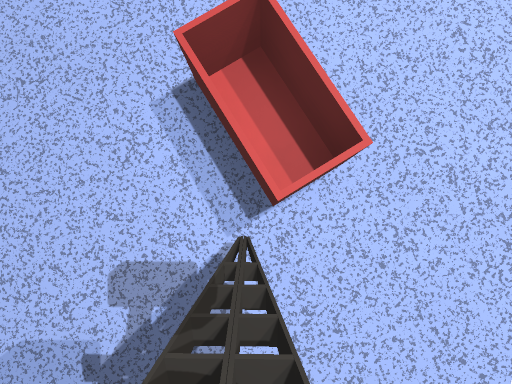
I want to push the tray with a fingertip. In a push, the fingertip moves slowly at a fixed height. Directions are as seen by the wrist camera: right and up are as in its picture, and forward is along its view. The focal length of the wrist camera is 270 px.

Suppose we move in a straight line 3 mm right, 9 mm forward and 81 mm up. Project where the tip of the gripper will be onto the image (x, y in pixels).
(249, 111)

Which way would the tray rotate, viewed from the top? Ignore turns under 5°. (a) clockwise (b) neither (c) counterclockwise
b

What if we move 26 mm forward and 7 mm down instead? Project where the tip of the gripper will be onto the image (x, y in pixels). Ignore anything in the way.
(246, 244)

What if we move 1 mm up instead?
(243, 239)

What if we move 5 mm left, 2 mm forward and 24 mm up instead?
(235, 201)

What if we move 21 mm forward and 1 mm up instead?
(245, 233)

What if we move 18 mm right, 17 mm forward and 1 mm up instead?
(271, 235)
